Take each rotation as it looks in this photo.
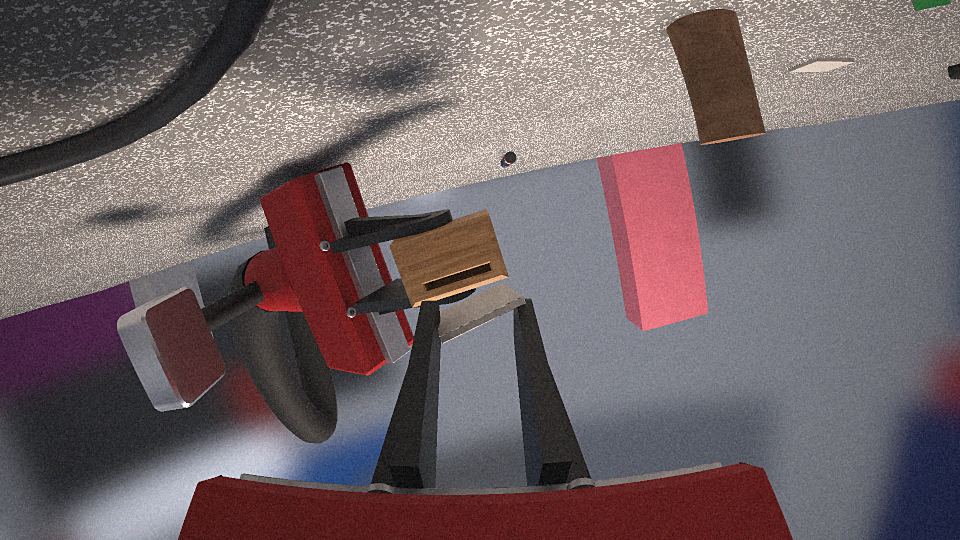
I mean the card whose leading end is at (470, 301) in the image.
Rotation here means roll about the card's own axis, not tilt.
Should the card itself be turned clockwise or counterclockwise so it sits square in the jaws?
Clockwise
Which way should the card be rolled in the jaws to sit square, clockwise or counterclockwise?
Clockwise
